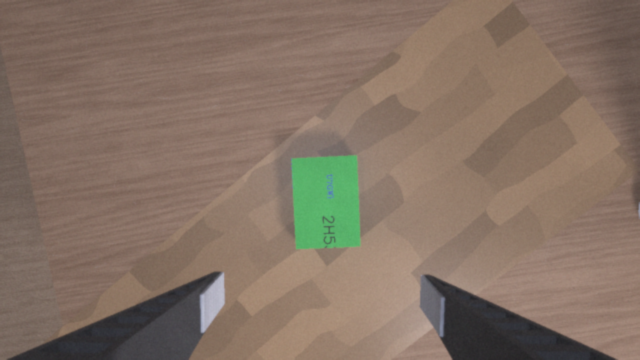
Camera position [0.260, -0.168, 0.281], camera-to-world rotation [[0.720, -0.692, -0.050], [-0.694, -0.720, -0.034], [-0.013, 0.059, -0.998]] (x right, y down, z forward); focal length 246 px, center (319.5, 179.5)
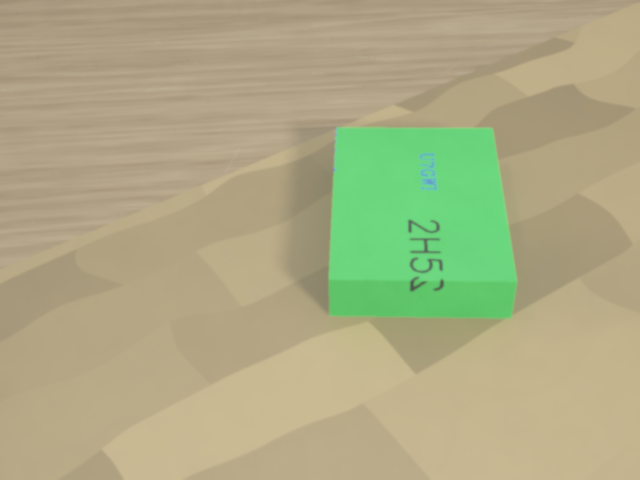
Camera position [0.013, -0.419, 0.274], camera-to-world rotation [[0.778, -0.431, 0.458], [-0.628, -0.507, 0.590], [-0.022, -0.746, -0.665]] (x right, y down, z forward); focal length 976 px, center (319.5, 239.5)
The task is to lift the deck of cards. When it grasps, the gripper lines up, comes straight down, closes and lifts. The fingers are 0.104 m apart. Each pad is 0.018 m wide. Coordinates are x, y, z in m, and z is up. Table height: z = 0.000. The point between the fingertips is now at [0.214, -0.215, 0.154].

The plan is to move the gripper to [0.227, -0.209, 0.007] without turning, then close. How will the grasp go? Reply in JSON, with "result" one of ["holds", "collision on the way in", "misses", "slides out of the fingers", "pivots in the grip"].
{"result": "holds"}

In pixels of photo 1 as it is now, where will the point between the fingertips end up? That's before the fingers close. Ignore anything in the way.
[326, 212]
